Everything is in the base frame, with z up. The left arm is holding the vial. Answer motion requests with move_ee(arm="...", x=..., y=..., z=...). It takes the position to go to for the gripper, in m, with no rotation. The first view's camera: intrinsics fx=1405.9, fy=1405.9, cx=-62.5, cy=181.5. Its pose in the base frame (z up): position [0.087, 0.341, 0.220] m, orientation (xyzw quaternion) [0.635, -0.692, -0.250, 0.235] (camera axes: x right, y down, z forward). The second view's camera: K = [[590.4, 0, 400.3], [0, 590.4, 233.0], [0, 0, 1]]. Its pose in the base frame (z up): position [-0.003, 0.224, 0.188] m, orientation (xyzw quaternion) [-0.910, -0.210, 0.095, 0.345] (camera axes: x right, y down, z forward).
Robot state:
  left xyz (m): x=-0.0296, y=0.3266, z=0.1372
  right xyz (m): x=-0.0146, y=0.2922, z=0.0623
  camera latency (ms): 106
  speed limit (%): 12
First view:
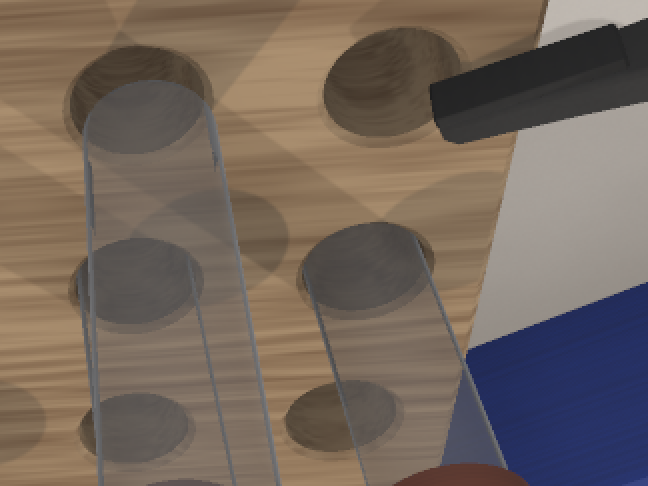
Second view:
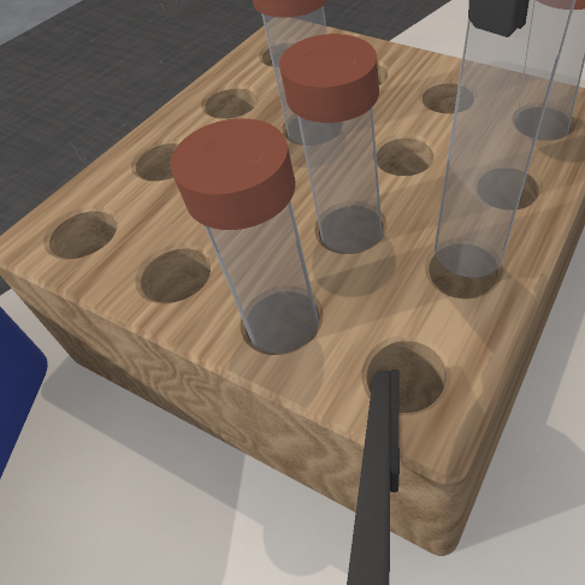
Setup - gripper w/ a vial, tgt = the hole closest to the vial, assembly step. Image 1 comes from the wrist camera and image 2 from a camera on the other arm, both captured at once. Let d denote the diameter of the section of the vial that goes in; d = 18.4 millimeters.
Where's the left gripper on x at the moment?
-0.0296 m
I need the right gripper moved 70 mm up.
move_ee(arm="right", x=-0.0146, y=0.2922, z=0.1323)
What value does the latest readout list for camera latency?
106 ms
